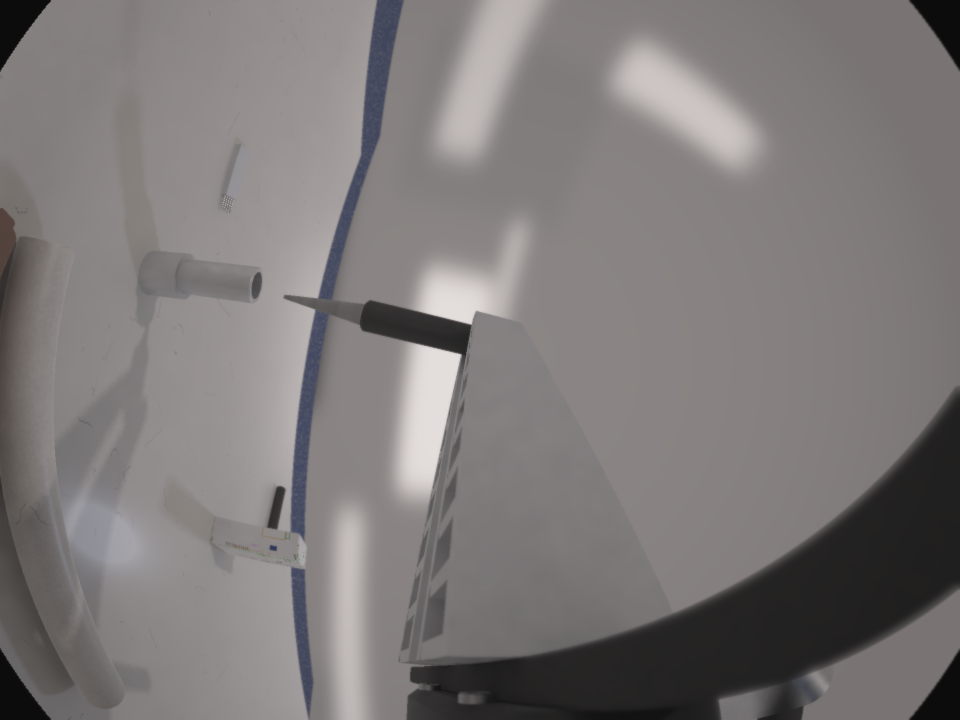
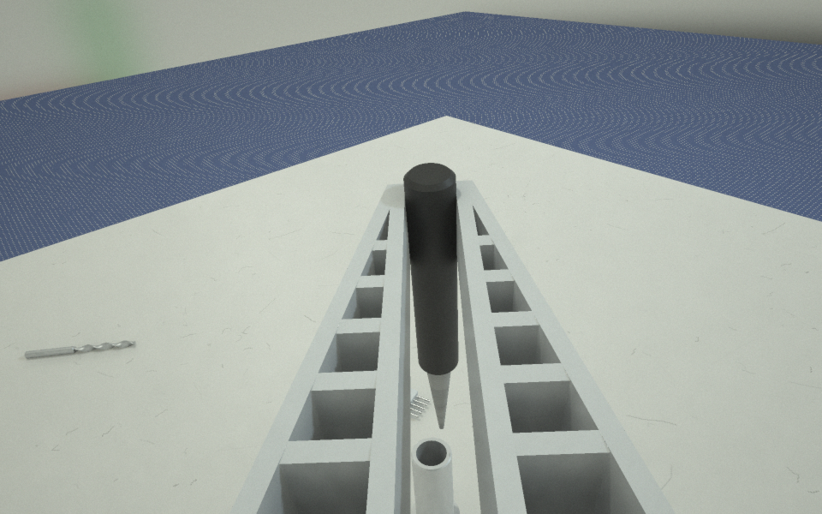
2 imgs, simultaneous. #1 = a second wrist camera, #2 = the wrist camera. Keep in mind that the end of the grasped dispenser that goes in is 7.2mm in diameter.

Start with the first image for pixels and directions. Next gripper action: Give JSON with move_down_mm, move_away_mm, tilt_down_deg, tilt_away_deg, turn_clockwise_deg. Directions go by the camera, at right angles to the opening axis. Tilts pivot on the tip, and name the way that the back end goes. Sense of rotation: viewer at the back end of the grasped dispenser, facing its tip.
{"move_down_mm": -2.5, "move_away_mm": -2.5, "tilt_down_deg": -4, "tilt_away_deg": 6, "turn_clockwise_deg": 0}
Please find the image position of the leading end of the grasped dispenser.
(284, 296)
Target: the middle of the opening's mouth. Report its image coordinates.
(256, 285)
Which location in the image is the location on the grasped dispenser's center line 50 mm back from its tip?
(423, 329)
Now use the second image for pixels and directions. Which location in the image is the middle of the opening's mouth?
(431, 453)
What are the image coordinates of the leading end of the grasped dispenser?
(441, 427)
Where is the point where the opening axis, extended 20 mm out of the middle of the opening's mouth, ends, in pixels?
(428, 405)
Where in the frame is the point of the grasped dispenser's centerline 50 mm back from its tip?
(435, 304)
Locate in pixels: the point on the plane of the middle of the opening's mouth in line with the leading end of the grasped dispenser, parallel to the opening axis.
(442, 450)
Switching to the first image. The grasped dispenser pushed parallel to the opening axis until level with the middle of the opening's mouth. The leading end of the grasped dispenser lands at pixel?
(258, 292)
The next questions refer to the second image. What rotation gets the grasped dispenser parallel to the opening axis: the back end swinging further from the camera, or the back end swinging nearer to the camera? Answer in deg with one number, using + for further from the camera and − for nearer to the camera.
+7.5
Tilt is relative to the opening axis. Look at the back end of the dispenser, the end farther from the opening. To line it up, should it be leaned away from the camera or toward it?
Away
